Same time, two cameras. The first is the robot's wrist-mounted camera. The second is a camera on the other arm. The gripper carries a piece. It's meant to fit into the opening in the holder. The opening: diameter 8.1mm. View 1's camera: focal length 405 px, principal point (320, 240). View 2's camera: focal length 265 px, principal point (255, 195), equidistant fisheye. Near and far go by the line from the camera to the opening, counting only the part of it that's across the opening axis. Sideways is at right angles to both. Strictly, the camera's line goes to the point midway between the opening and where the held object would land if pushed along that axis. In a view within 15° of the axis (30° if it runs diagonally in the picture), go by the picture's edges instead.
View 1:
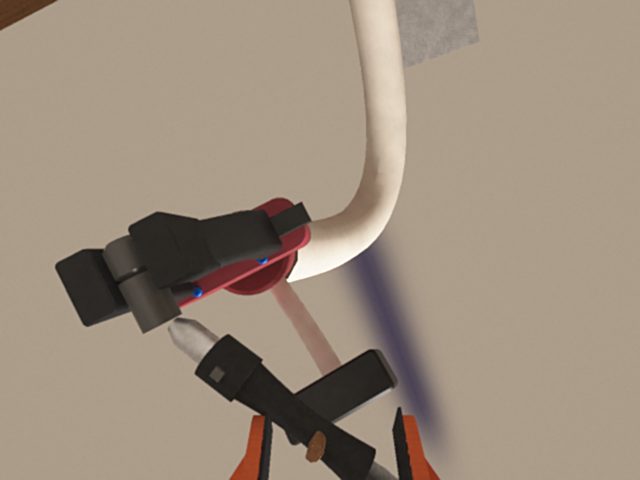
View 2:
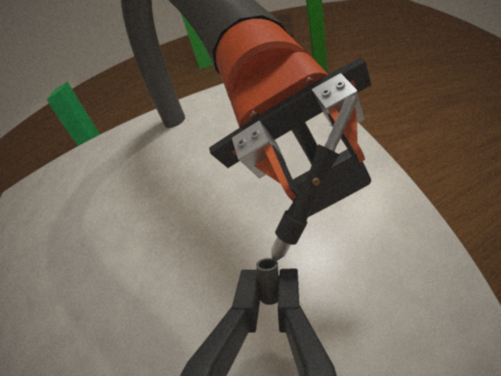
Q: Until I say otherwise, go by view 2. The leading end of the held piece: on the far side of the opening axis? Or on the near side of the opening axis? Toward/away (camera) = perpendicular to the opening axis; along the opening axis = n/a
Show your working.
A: View 2: leading end at (274, 258), opening at (267, 264)
View 1: leading end at (173, 323), opening at (163, 323)
Let g be the gap along the axis, d the offset away from view 2's camera, and s the offset to the right in view 2
s ≈ 4.0 mm
In view 2 it looks 2.4 mm out along the axis: 0.81 g + 0.58 d - 0.01 s = 2.4
In view 1 it looks 1.2 mm out along the axis: 1.0 g + 0.01 d + 0.01 s = 1.2
Solving: g = 1.1 mm, d = 2.6 mm
Final answer: far side
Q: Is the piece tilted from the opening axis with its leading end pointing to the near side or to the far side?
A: near side
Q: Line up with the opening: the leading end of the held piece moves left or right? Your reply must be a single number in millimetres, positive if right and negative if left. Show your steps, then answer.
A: Leading end at (274, 258), opening at (267, 264)
Gap along the axis ≈ 1.1 mm
Pushed straight in, it lands at (275, 260)
Its miss has a component of 8.4 px right
Scale that way ≈ 2.08 px/mm
Offset = 8.4 / 2.08 = 4.0 mm
Final answer: -4.0
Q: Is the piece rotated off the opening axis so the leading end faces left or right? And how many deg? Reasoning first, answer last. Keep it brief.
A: Leading end at (274, 258)
50 mm back along its center line: (322, 163)
If it were straight, that would be at (266, 155)
The difference has a component of 56.6 px right
At about 2.35 px/mm, that's 56.6 / 2.35 = 24.1 mm
Its tail end leans asin(24.1 / 50) = 29° that way, so its leading end points left
Final answer: 29° left
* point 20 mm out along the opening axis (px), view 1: (198, 392)
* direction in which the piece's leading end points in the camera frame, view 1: [-0.82, -0.57, 0.12]
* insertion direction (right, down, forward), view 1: [-0.45, -0.89, -0.01]
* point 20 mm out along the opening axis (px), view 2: (263, 227)
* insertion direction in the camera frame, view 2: [0.10, 0.93, 0.35]
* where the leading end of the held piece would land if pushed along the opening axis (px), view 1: (171, 319)
